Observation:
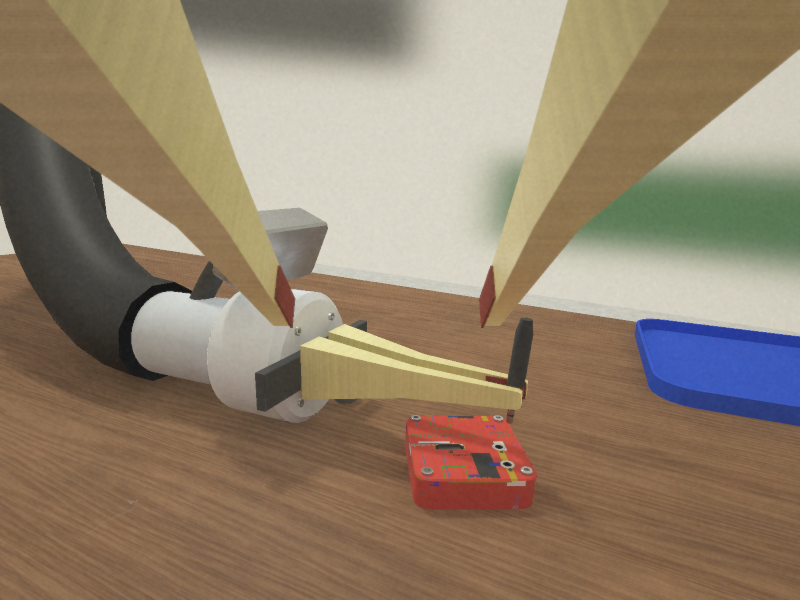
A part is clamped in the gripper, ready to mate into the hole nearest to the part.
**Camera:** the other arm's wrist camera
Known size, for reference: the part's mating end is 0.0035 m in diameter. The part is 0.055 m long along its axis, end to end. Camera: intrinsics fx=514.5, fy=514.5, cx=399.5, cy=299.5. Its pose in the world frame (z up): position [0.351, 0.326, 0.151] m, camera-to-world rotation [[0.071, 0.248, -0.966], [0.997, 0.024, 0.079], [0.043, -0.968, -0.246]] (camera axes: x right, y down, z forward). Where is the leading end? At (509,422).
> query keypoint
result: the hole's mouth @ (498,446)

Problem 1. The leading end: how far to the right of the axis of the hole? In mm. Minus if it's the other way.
+4
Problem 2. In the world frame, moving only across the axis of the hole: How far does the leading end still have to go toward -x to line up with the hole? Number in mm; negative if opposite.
+3
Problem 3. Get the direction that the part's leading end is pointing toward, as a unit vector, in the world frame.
[-0.03, -0.05, -1.00]
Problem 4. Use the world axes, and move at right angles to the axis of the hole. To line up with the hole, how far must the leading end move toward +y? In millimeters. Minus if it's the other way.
-3
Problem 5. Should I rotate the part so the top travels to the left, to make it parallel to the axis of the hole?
yes
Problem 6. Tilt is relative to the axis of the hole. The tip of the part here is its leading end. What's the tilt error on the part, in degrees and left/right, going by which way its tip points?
3° left
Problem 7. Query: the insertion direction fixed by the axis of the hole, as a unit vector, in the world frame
[0.00, 0.00, -1.00]
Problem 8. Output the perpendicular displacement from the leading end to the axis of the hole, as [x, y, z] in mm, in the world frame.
[-2.6, -3.1, 0.0]
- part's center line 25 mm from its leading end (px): (516,376)
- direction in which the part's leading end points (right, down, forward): [-0.10, 0.96, 0.27]
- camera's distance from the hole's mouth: 27.8 cm
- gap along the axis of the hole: 15 mm
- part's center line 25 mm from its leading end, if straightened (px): (513,376)
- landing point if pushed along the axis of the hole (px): (506,449)
